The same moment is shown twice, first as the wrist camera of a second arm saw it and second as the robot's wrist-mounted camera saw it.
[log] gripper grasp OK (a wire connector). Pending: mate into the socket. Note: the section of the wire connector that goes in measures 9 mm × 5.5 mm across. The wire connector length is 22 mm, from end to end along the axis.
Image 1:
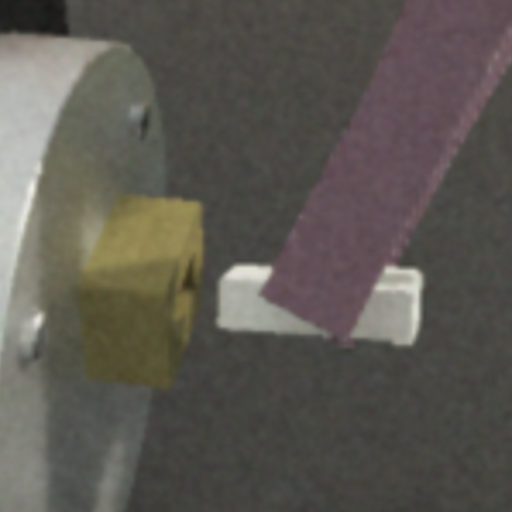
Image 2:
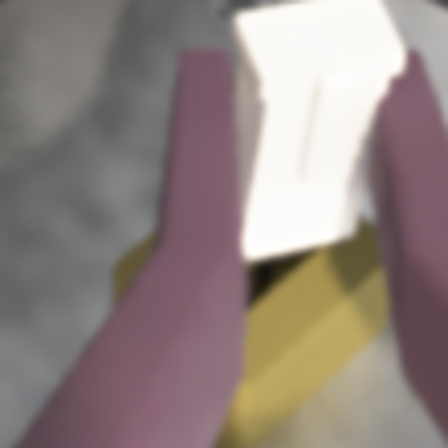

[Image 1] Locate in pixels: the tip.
[225, 295]

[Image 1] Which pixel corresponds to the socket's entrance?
[185, 294]

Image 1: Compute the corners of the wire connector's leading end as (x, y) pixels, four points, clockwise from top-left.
[218, 279], [235, 265], [233, 311], [216, 327]

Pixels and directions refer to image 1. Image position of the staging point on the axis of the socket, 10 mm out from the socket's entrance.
[271, 303]

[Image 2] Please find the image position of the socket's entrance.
[255, 257]

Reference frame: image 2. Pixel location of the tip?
[284, 219]

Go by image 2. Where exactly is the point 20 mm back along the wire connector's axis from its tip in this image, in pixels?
[317, 49]

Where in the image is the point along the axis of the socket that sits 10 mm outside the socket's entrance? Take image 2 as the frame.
[263, 174]

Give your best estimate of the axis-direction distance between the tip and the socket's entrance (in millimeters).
5 mm

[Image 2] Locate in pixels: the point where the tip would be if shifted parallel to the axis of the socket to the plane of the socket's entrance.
[280, 259]

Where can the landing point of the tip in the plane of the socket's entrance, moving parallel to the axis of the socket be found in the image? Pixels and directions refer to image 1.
[183, 291]

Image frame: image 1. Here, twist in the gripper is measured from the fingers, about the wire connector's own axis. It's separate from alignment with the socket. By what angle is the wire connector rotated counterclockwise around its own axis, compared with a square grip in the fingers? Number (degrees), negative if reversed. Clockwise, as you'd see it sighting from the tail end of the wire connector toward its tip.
17.4

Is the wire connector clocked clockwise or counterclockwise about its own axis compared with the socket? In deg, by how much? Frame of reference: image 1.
clockwise, 27.3°

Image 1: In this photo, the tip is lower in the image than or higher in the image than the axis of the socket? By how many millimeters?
0 mm

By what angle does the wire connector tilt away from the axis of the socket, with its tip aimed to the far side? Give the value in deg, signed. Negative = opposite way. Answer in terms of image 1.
2.5

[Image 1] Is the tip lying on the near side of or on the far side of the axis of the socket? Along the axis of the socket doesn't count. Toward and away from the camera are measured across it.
near side

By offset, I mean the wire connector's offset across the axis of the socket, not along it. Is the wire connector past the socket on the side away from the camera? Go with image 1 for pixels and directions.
No

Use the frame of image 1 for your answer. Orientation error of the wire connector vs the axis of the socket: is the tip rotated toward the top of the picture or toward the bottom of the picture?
down

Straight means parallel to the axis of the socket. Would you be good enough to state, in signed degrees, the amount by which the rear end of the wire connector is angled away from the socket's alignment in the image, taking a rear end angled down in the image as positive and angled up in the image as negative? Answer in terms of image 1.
-2.2°
